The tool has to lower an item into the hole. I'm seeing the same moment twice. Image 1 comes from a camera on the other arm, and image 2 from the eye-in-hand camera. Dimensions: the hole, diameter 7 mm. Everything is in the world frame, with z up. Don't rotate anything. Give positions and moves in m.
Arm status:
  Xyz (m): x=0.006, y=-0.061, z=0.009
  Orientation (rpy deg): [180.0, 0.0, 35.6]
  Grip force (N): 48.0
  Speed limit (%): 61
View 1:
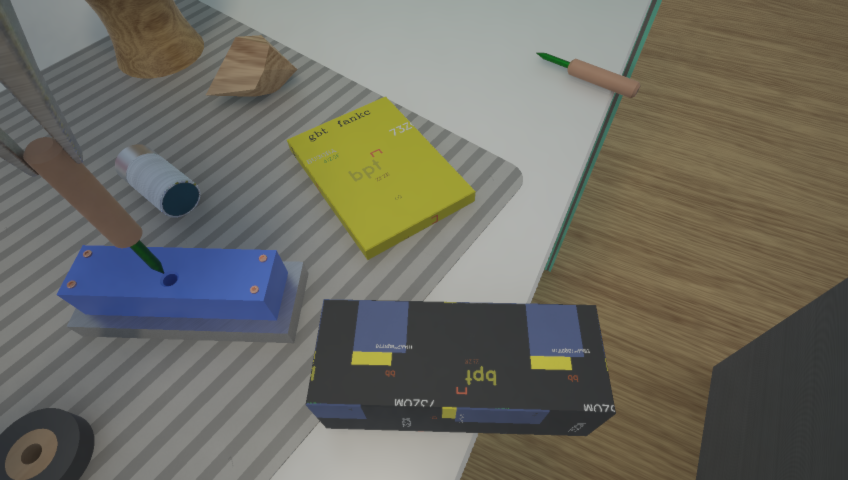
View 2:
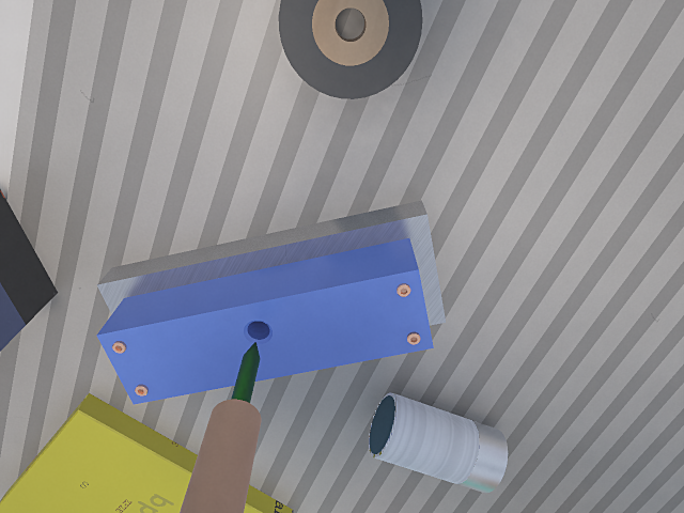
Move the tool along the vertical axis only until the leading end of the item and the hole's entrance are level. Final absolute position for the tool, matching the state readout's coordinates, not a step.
x=0.006, y=-0.061, z=0.003
